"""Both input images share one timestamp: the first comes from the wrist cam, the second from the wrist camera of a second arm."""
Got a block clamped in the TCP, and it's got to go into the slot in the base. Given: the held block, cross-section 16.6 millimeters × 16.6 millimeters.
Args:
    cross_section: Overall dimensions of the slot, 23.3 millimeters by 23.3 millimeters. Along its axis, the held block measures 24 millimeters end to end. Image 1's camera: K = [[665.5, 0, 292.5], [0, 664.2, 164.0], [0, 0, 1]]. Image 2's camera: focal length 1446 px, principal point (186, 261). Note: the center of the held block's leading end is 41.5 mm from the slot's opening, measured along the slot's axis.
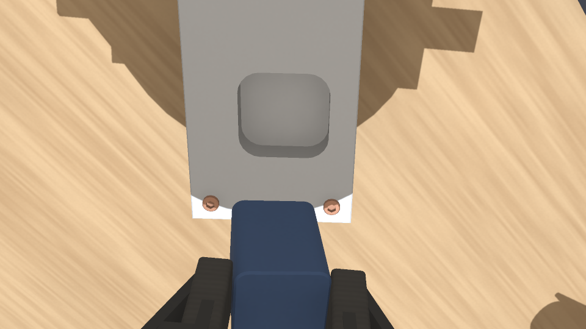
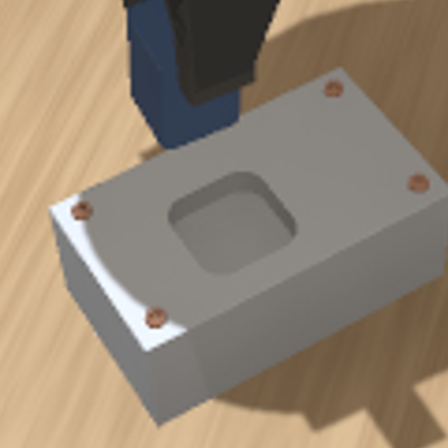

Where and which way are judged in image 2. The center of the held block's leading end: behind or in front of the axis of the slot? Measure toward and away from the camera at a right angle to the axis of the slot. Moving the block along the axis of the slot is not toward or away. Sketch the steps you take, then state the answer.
Image 2: leading end at (184, 105), slot at (232, 221)
Image 1: leading end at (271, 234), slot at (283, 116)
Let g be the gap along the axis, d the offset away from image 2's camera, and s the offset to the right in image 2
s ≈ -7.6 mm
In image 2 it looks 22.4 mm out along the axis: 0.61 g + 0.79 d + 0.02 s = 22.4
In image 1 it looks 0.6 mm across the axis (right is positive): -0.94 d + 0.35 s = 0.6
Solving: g = 41.5 mm, d = -3.5 mm
Answer: In front

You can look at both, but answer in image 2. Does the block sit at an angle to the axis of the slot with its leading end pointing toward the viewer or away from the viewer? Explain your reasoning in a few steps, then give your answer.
If it were straight, the block would be seen about 42° from end-on
It's seen about 36° from end-on
Its rear end leans 42 - 36 = 6° toward the viewer, so its leading end points away from the viewer
Answer: Away

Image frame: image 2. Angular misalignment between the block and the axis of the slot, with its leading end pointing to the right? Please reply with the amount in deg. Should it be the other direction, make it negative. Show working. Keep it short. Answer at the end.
Leading end at (184, 105)
10 mm back along its center line: (184, 73)
If it were straight, that would be at (181, 68)
The difference has a component of 3.4 px to the right
At about 5.47 px/mm, that's 3.4 / 5.47 = 0.6 mm
Its rear end leans asin(0.6 / 10) = 3° that way, so its leading end points to the left
Answer: -3

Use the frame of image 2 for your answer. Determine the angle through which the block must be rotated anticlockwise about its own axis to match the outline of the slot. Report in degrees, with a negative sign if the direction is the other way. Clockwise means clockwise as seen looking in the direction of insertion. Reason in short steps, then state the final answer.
Across its leading end, its midline runs from (145, 121) to (223, 89)
Matched to the slot, that would run from (146, 123) to (222, 87)
So it's rolled about 4° clockwise
Answer: 4
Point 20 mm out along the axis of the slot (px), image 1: (279, 151)
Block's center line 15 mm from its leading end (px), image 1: (276, 279)
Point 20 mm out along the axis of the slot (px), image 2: (228, 161)
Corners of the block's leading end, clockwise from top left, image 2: (126, 89), (204, 58), (243, 122), (164, 154)
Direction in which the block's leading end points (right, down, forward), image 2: [0.00, 0.49, 0.87]
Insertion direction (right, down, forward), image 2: [0.06, 0.59, 0.81]
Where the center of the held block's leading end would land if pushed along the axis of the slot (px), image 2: (197, 237)
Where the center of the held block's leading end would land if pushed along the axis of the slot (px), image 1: (282, 146)
